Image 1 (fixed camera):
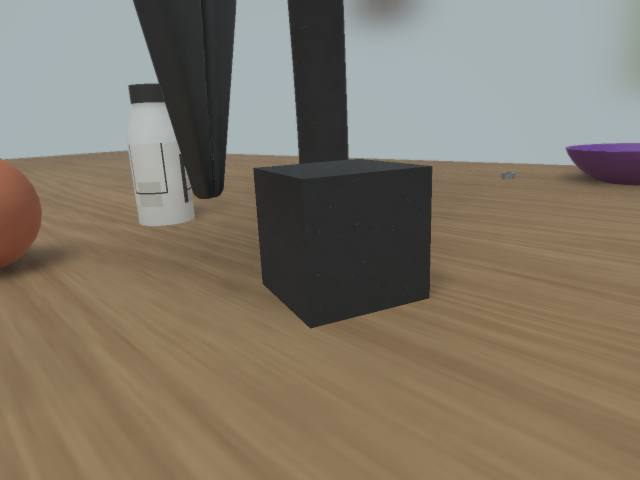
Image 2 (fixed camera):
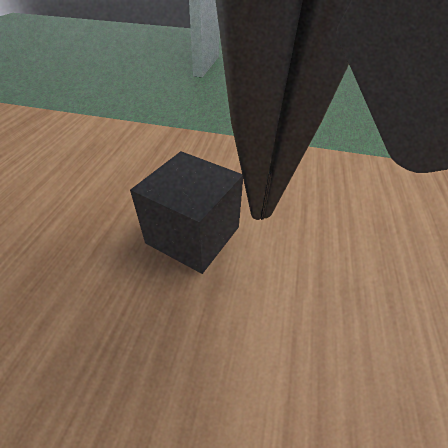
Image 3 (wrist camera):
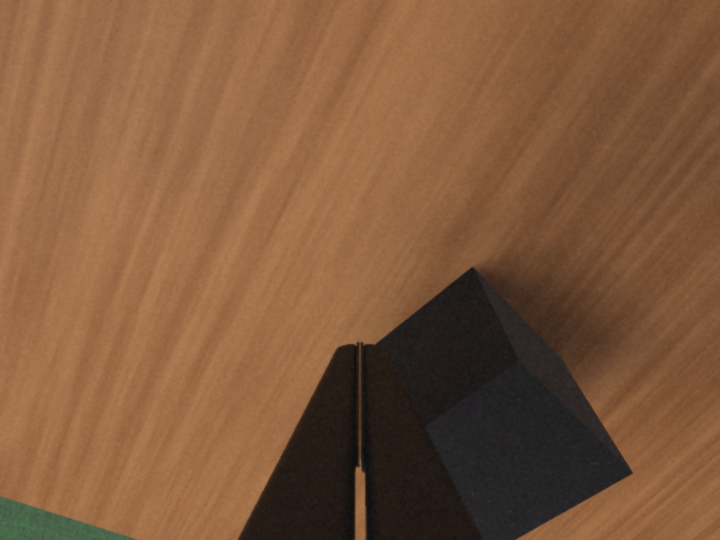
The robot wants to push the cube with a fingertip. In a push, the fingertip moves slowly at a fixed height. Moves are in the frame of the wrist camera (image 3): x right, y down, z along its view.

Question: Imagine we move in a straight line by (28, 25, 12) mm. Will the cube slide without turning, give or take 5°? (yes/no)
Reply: yes
